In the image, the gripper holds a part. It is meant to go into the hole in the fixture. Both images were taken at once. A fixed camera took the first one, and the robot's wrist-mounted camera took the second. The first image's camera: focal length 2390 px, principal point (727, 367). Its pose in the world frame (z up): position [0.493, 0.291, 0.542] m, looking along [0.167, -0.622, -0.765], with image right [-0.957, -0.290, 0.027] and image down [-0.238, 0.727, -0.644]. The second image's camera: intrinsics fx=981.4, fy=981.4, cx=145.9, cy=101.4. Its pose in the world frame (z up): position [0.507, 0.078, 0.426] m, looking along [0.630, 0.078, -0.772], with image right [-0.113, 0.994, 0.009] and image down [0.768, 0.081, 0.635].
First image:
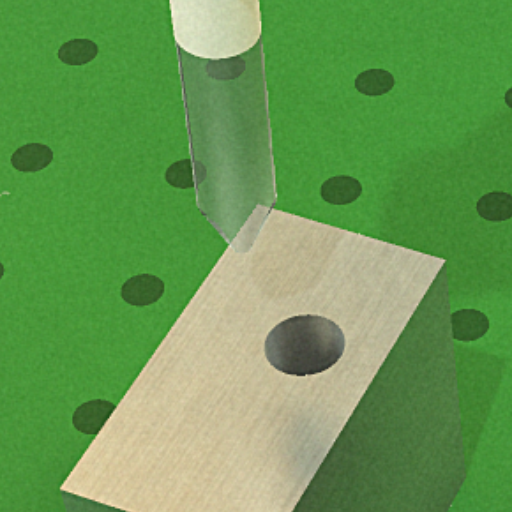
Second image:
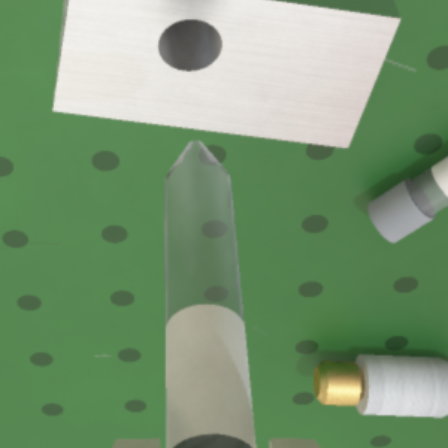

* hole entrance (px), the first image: (304, 344)
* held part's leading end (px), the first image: (242, 246)
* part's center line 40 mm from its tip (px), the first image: (216, 19)
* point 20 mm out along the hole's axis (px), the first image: (288, 247)
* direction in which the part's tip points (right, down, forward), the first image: [-0.08, 0.65, 0.76]
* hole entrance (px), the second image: (190, 45)
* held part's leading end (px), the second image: (195, 146)
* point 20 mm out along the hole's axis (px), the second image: (195, 120)
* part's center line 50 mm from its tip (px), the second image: (209, 405)
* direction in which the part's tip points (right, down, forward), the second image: [0.01, -0.60, 0.80]
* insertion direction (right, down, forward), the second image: [-0.01, -0.64, 0.77]
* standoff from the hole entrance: 19.0 mm
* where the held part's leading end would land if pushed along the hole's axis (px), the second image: (190, 74)
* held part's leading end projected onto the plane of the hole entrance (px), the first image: (259, 339)

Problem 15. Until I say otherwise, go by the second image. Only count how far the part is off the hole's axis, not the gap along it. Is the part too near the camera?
No

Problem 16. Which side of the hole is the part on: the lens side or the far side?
the far side

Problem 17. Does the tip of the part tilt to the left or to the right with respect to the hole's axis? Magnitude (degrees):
right, 1 degree

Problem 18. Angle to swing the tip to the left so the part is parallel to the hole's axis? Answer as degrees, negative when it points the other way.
1

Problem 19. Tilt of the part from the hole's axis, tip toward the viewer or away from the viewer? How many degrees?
away, 3 degrees

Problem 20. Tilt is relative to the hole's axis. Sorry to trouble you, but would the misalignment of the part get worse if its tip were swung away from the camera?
Yes
